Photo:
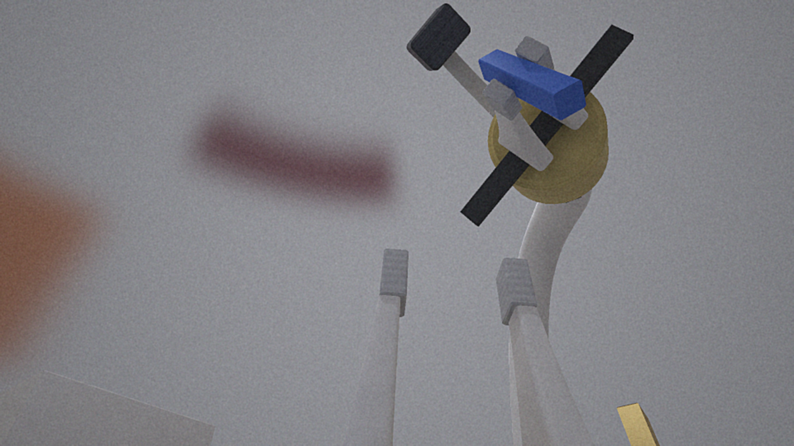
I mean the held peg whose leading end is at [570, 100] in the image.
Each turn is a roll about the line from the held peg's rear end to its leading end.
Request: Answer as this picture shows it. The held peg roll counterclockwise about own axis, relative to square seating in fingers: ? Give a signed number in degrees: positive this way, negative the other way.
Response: -24
